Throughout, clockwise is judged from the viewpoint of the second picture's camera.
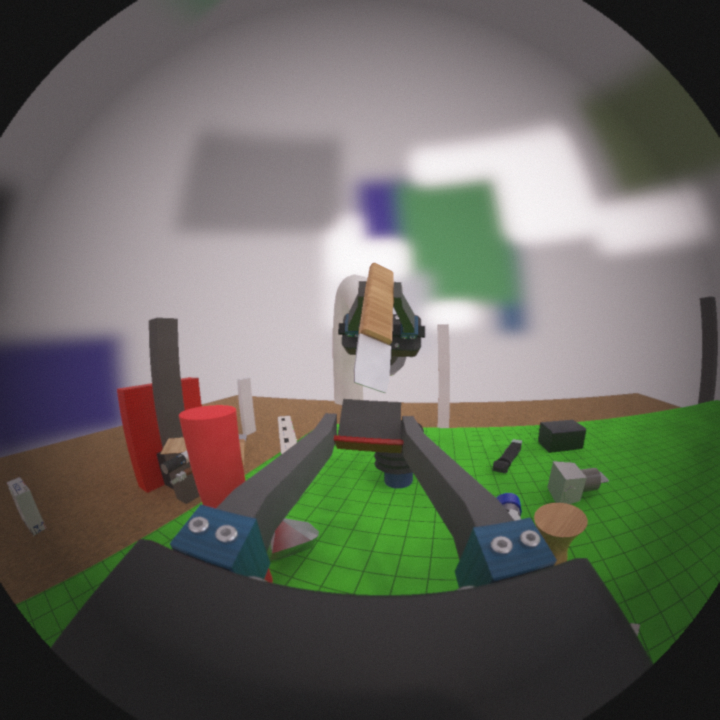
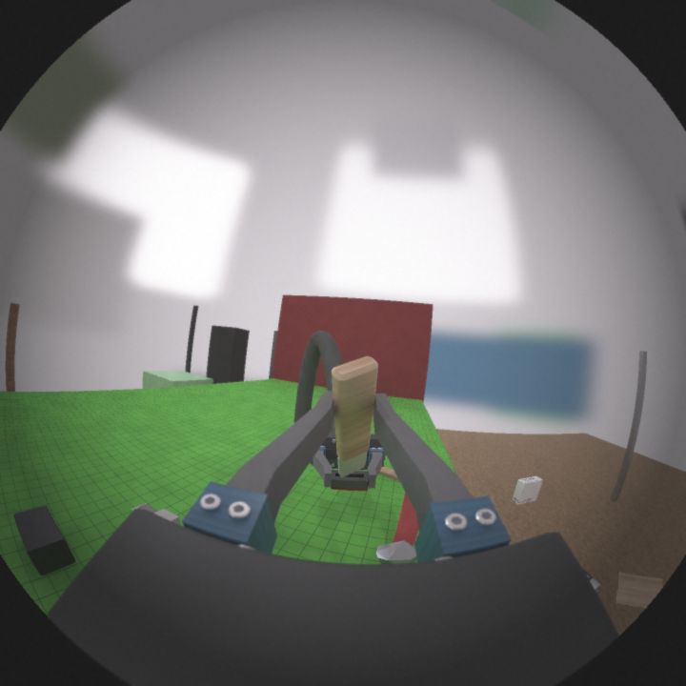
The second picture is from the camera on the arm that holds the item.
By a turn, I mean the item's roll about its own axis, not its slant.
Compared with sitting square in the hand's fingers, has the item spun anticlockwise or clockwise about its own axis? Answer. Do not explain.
anticlockwise
